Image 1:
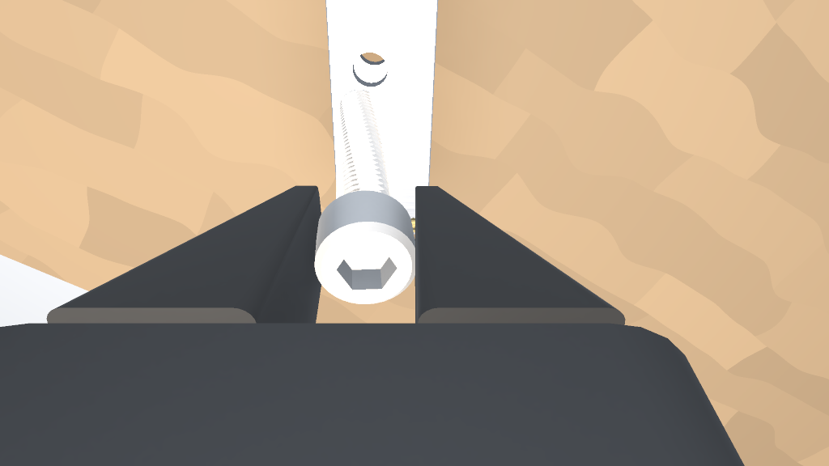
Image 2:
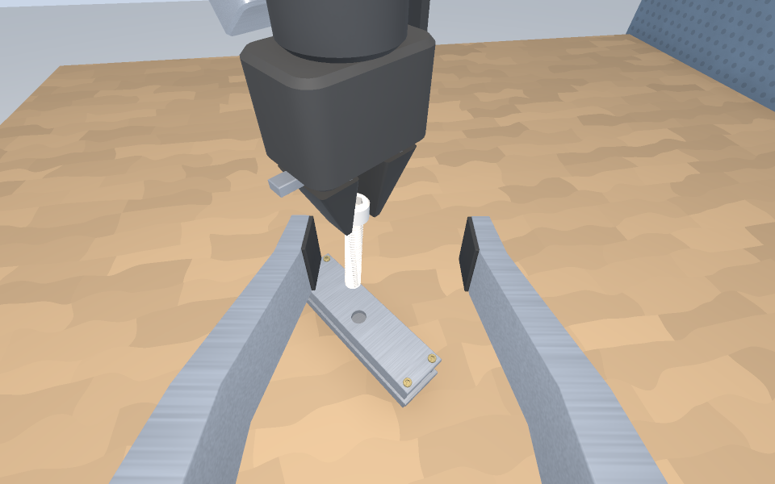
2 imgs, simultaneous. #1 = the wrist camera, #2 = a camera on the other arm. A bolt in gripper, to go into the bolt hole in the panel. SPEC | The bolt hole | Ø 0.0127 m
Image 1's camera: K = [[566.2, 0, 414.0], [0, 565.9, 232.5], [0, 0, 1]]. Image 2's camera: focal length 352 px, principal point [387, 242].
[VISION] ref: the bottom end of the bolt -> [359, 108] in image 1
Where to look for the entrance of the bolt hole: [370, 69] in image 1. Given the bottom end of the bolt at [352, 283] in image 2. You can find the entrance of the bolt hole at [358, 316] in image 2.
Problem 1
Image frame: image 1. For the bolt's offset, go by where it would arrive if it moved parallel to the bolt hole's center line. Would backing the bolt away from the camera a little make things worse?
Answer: No

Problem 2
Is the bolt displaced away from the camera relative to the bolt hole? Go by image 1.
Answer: No

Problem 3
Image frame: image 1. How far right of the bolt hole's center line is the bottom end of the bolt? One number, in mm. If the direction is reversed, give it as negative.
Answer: -1

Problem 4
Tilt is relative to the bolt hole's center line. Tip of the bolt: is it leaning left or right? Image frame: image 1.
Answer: Left.

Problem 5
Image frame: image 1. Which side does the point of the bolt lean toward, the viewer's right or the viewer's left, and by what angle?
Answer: The viewer's left, 5°

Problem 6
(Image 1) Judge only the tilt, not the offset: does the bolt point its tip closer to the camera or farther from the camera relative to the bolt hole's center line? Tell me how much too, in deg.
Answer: farther, 2 degrees

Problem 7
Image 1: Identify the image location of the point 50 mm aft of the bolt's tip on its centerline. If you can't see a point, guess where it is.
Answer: [363, 193]

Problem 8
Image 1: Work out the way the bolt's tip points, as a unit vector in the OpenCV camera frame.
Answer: [-0.10, -0.56, 0.83]

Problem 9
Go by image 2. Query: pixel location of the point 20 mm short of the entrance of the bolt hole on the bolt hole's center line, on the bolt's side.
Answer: [357, 304]

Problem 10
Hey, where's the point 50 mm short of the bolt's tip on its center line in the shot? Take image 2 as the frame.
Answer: [353, 234]

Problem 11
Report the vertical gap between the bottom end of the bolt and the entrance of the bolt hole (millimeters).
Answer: 45 mm

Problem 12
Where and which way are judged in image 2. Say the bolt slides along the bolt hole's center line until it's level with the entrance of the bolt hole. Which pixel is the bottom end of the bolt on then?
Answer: [355, 314]

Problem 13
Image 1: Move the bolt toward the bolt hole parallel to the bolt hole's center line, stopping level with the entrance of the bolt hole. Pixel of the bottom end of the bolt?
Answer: [369, 59]

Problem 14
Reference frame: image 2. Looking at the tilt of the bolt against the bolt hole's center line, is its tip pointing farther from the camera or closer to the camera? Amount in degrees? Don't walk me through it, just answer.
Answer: closer, 4 degrees

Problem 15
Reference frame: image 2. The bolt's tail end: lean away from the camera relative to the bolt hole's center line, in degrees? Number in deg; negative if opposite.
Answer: 4

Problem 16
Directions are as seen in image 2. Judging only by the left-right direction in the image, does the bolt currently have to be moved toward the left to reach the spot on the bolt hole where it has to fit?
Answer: No

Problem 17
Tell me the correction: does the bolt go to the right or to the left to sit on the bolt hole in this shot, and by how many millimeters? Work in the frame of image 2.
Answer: To the right, 2 millimeters
